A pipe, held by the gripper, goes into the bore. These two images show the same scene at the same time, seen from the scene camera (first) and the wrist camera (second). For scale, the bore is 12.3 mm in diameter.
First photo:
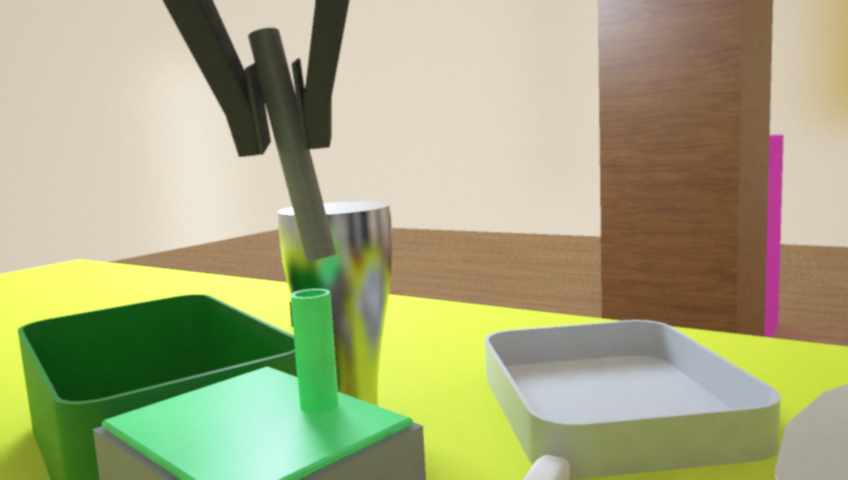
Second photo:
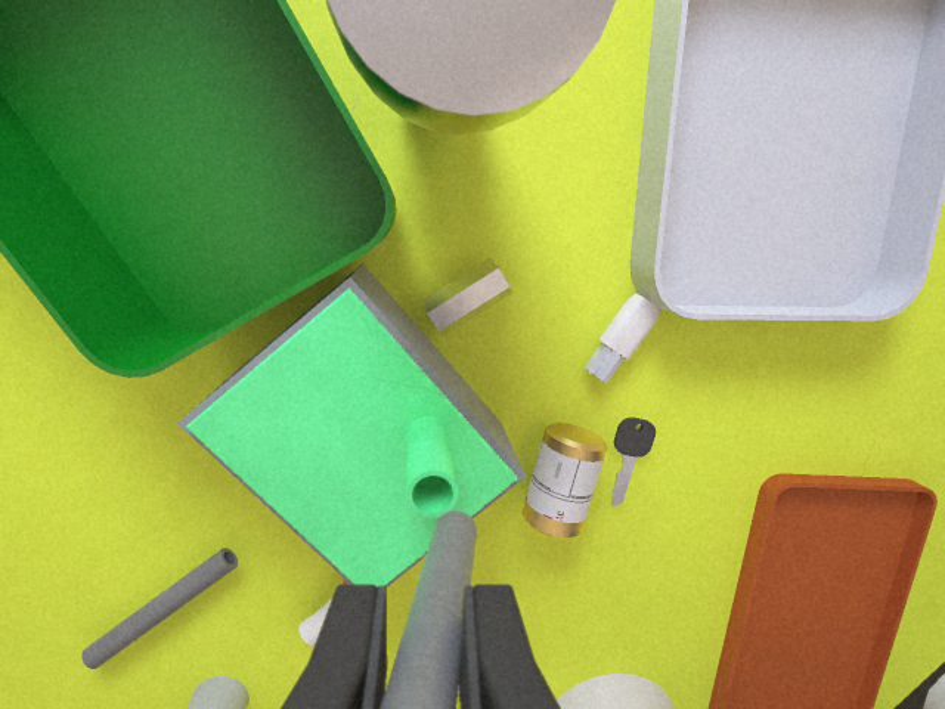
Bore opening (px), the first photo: [310, 293]
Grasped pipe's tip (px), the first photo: [321, 257]
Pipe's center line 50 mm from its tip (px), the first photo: [288, 130]
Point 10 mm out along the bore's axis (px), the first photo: [308, 268]
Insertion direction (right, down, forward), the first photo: [0.05, 0.99, 0.15]
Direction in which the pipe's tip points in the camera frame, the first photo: [0.24, 0.97, 0.07]
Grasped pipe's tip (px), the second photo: [455, 531]
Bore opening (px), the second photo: [432, 494]
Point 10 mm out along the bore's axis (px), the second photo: [434, 511]
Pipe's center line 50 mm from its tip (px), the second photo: [430, 650]
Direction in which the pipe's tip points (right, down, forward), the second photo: [0.06, -0.13, 0.99]
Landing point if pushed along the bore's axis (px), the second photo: [451, 505]
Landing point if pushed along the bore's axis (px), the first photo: [324, 294]
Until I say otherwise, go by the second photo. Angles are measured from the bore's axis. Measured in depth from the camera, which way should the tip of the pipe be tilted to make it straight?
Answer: Toward the camera
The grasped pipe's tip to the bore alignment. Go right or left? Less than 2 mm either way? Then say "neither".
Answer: Left
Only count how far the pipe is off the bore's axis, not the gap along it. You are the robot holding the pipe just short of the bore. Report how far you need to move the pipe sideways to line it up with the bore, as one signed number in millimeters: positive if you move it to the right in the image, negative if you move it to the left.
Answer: -5 mm
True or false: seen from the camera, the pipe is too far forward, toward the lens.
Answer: False
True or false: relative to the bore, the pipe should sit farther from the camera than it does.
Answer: False
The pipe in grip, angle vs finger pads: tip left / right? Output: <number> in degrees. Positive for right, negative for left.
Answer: 7
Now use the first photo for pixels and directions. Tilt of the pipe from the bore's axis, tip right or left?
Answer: Right
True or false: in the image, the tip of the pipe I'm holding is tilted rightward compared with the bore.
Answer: True
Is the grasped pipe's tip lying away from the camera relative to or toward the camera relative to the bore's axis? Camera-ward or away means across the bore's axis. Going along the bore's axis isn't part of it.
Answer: Toward
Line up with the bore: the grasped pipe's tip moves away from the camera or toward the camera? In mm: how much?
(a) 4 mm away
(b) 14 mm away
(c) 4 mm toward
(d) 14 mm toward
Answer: a
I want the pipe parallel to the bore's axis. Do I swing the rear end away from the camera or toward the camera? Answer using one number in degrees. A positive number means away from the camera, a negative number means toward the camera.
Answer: -7
